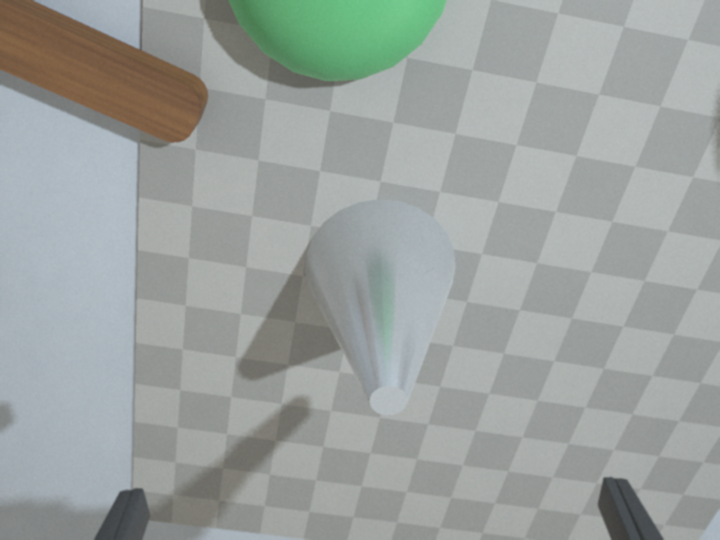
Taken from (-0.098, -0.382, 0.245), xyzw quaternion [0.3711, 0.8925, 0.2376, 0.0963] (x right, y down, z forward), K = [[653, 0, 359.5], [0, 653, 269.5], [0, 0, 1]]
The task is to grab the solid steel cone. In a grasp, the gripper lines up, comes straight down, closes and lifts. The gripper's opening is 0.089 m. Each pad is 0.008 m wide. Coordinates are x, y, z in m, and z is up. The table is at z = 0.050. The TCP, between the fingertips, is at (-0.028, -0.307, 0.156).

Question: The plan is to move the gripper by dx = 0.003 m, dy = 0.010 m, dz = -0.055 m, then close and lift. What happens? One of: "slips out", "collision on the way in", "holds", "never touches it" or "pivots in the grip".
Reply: holds
